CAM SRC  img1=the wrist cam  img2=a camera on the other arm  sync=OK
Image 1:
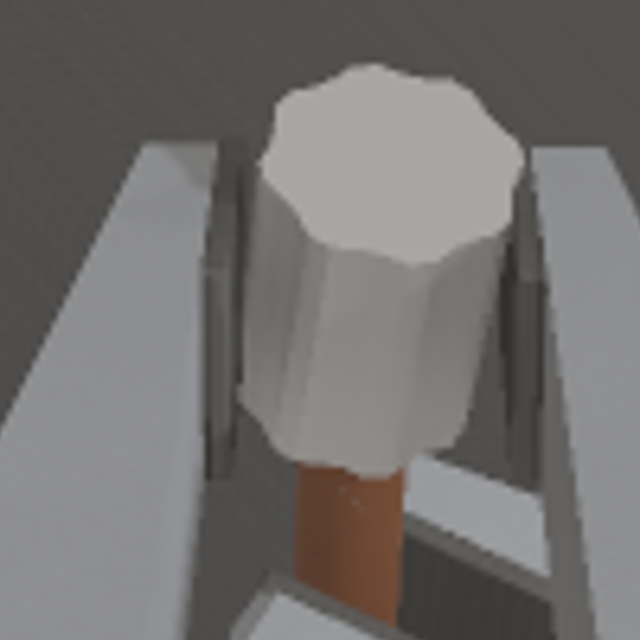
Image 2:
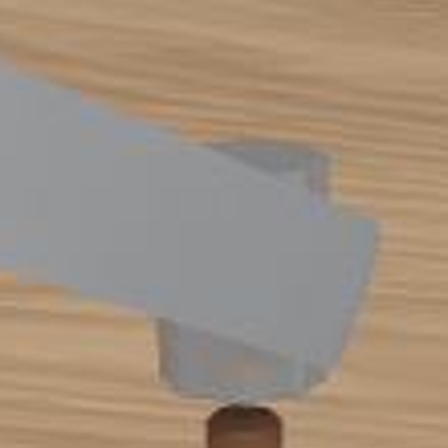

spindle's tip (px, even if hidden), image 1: [353, 412]
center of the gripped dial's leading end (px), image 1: [352, 379]
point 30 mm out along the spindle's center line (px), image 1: [366, 71]
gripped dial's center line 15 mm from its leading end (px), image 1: [380, 226]
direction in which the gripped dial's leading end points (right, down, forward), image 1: [-0.11, 0.71, 0.70]
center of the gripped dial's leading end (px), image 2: [243, 377]
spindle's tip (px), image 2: [244, 411]
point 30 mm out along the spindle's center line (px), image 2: [244, 86]
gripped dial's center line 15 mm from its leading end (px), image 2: [241, 220]
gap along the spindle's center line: 3.3 mm
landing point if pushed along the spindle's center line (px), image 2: [243, 411]
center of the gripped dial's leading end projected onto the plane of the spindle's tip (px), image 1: [351, 412]
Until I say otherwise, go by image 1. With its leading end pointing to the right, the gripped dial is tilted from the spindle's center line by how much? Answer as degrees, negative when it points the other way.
-5
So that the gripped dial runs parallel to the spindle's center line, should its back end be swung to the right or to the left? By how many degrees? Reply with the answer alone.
5° left
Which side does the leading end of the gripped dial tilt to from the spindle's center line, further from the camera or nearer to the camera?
further
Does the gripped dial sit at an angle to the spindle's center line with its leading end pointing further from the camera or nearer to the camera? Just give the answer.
further
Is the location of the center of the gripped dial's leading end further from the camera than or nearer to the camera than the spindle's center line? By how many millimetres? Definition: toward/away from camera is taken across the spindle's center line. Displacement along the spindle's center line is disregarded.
0.0 mm
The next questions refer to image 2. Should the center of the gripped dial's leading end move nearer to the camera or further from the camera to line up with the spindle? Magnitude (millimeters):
0.1 mm nearer
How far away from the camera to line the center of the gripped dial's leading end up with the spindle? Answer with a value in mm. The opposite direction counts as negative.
-0.1
